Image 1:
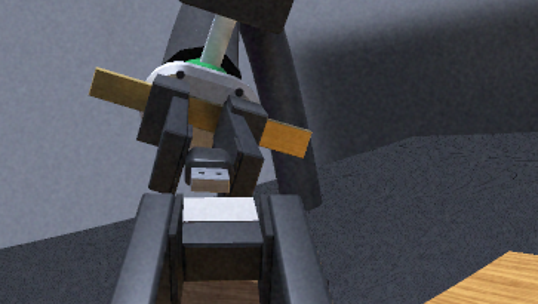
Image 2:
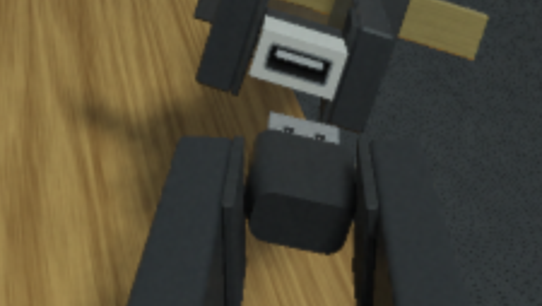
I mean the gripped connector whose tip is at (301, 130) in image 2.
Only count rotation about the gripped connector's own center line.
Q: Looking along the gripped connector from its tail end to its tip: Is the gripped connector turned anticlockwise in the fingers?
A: No
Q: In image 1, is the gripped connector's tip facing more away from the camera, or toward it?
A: Toward
